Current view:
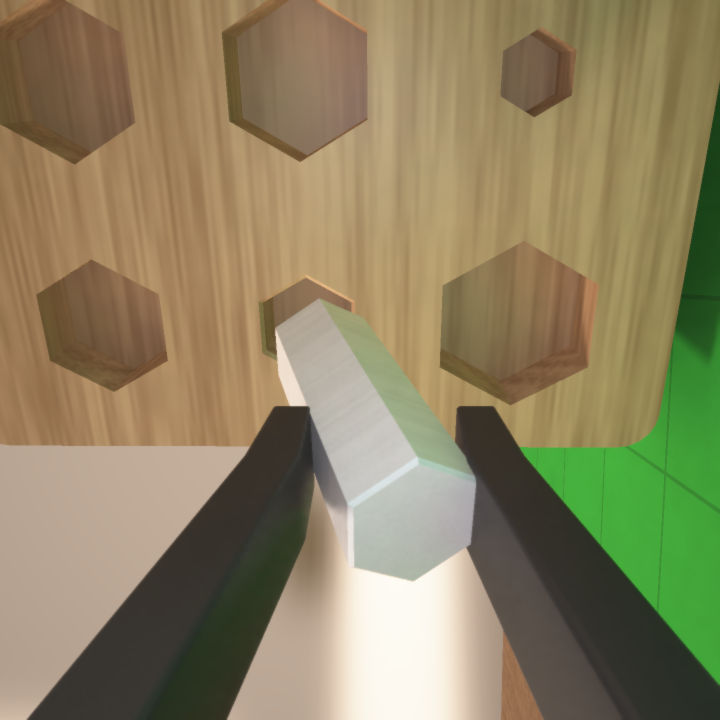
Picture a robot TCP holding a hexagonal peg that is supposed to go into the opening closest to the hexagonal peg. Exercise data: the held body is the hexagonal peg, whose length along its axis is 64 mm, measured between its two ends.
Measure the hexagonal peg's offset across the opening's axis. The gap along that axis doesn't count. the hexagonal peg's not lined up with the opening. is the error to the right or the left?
to the right
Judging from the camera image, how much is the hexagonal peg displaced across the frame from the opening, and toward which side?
4.1 mm toward the right
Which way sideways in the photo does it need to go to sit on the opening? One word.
left
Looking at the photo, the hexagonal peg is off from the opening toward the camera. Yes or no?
Yes
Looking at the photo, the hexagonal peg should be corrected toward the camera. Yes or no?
No
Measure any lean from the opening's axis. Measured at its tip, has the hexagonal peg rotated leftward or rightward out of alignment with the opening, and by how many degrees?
Leftward, 18°
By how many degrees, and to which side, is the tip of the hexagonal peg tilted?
18° to the left
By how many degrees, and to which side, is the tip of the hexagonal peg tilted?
18° to the left
